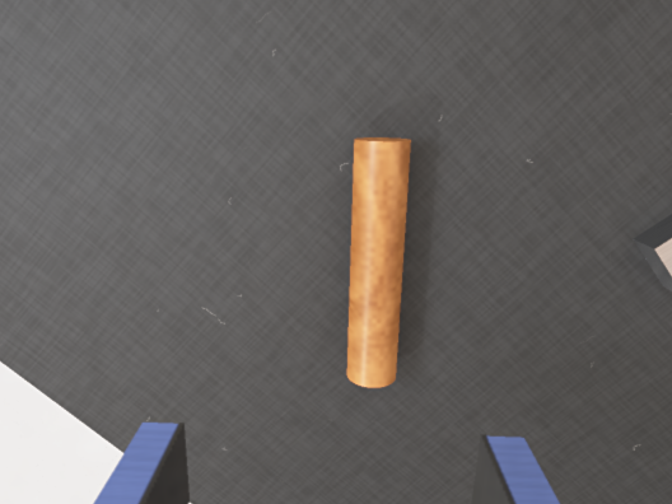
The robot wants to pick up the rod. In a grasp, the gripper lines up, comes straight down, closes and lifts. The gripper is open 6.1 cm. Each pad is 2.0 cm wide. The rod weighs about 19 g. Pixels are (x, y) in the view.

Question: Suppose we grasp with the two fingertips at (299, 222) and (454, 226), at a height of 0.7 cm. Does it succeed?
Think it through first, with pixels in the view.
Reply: Way in: clear.
The fingers overlap it by 1.4 cm from their tips.
Width at the pads: 2.0 cm
Once gripped, the pads press on it head-on.
Weight: about 19 g
Center of mass: (376, 265), 1.6 cm horizontally from the middle of where it's gripped
The pads can hold that.
Answer: Yes
